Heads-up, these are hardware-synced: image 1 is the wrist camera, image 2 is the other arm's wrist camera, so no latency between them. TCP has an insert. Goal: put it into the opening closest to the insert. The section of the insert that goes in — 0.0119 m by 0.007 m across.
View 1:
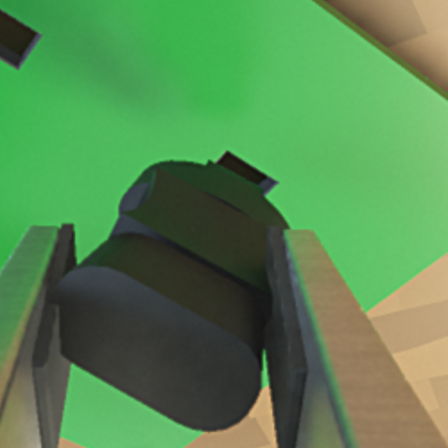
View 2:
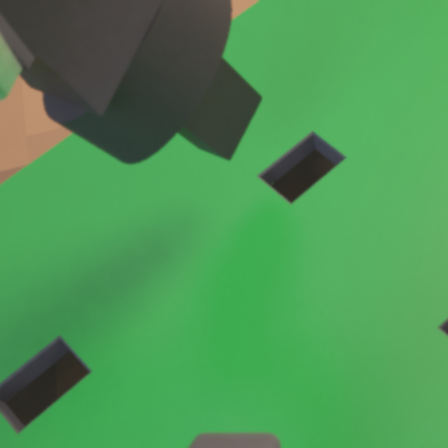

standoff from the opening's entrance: 14.1 mm
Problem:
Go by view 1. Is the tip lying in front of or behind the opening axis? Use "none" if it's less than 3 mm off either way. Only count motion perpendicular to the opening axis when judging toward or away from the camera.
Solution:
in front
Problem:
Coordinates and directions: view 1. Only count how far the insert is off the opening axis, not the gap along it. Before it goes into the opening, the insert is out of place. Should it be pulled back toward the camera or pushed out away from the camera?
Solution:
Pushed out
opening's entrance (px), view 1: [239, 180]
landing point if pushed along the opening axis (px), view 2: [250, 177]
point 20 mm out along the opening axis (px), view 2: [283, 86]
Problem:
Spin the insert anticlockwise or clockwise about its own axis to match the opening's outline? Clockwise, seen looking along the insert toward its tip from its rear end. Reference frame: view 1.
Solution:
clockwise
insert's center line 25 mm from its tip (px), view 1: [204, 238]
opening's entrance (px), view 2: [302, 166]
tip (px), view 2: [232, 124]
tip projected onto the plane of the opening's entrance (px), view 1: [225, 145]
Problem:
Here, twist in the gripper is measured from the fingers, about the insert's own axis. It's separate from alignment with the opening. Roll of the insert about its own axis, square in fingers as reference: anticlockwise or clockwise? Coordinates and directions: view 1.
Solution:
clockwise
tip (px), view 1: [228, 188]
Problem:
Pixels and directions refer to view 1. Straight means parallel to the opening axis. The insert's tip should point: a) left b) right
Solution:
a
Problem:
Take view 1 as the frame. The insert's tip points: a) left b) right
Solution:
b
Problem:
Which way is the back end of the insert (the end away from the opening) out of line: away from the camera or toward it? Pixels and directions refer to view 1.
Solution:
Toward it
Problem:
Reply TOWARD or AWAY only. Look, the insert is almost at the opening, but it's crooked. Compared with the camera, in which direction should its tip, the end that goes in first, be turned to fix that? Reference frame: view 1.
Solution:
TOWARD
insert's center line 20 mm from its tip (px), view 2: [147, 52]
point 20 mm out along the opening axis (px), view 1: [245, 244]
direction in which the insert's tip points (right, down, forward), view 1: [0.25, -0.33, 0.91]
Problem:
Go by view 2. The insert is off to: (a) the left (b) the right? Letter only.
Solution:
a
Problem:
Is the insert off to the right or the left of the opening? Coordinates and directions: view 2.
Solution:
It's off to the left.
